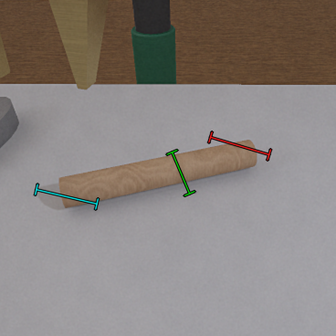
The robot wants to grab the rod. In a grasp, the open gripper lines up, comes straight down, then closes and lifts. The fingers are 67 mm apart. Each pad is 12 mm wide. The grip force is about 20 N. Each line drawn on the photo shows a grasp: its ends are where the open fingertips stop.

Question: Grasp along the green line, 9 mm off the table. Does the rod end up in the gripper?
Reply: Yes
